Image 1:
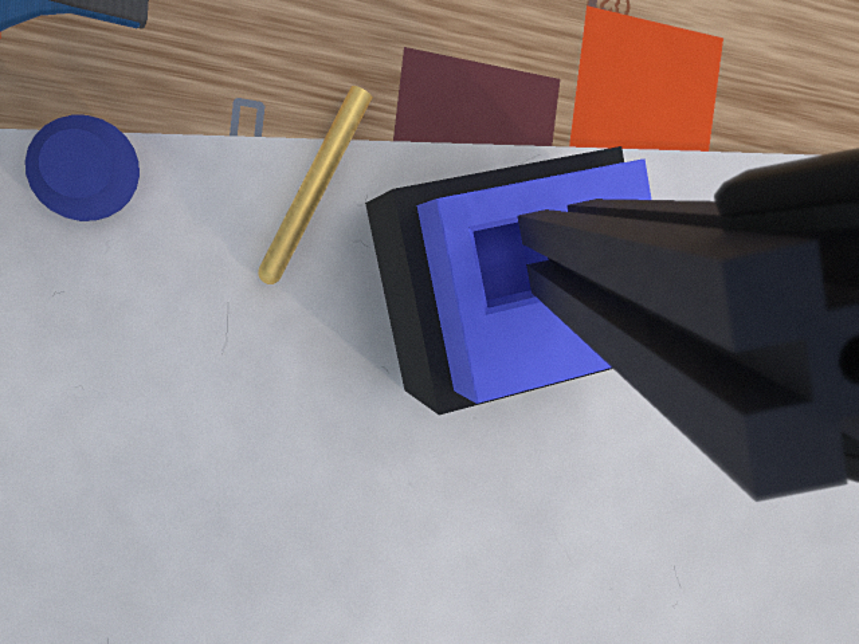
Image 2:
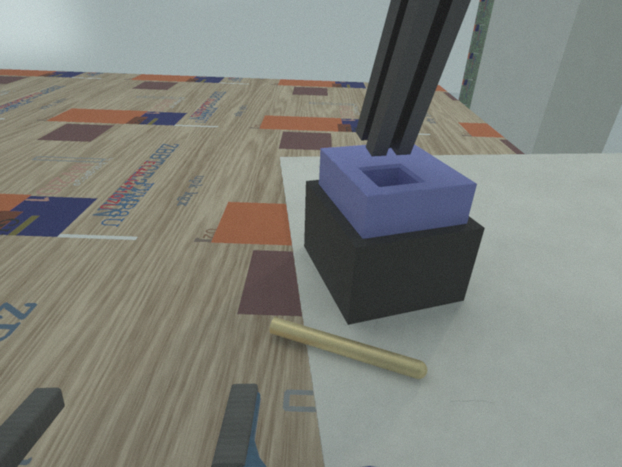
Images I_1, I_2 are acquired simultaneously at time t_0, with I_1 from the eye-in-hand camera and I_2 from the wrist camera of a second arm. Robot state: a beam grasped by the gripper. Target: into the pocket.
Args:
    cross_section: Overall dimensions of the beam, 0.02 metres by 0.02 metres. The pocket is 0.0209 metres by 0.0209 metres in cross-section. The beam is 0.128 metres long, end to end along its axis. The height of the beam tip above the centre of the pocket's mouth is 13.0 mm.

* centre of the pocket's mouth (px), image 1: [518, 262]
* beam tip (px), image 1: [563, 246]
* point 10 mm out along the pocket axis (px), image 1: [533, 261]
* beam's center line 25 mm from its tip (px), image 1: [584, 254]
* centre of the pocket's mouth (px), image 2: [390, 174]
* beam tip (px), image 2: [382, 143]
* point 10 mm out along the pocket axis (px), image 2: [393, 154]
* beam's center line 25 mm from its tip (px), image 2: [398, 93]
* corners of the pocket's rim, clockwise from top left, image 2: [361, 168], [399, 164], [421, 181], [380, 185]
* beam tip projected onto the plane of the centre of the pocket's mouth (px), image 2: [379, 169]
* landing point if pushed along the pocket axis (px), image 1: [542, 247]

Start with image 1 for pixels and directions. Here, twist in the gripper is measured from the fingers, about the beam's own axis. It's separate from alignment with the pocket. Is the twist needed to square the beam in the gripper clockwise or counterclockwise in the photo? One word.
counterclockwise

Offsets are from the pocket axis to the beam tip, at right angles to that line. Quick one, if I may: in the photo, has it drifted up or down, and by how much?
Up, 3.5 mm

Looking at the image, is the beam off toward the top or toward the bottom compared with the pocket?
It's off toward the top of the image.

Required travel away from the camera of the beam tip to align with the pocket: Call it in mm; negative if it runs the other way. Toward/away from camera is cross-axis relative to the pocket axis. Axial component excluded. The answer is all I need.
-7.0

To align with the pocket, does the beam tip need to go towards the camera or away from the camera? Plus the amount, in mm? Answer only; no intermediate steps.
7.0 mm towards

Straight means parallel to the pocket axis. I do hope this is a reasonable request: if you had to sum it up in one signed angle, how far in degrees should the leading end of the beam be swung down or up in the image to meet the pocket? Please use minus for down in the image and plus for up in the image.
-5°

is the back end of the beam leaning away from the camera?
no

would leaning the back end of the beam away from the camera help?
yes
